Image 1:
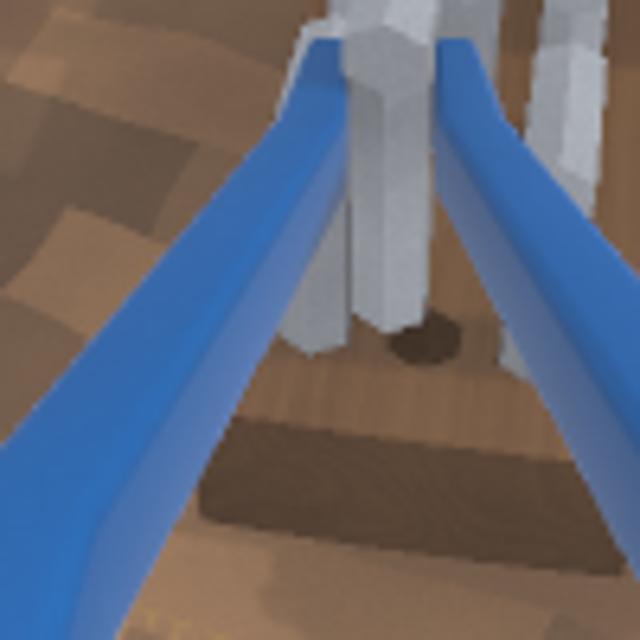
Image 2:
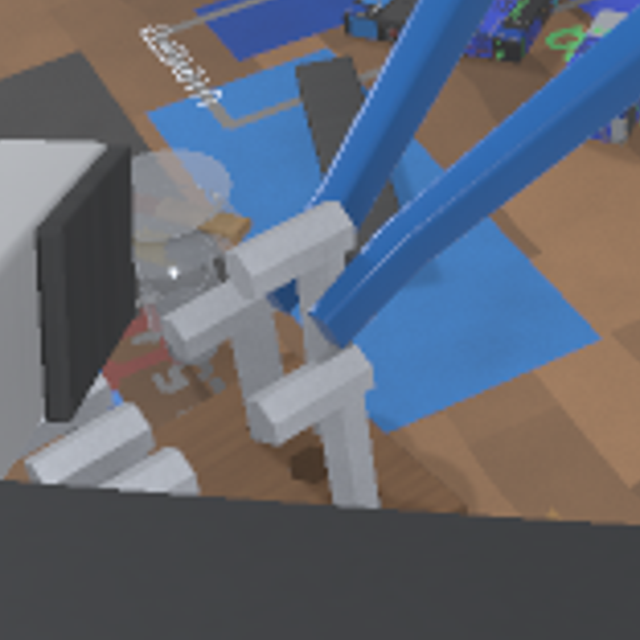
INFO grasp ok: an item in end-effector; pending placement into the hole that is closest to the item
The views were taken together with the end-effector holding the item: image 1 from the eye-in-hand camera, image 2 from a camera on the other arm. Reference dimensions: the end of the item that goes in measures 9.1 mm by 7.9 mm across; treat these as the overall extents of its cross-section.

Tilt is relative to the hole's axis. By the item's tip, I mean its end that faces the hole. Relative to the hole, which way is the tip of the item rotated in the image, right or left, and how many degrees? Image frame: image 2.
Left, 2 degrees
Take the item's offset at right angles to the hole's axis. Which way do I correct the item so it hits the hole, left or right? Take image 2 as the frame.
left
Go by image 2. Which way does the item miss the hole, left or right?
right
